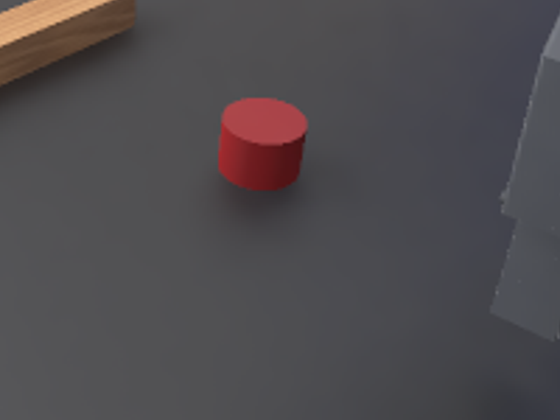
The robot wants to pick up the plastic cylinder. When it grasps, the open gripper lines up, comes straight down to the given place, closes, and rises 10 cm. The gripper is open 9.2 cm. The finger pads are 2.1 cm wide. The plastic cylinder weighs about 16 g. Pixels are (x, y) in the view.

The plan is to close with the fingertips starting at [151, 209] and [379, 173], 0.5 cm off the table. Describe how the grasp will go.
A finger catches its edge, and pushes it aside.
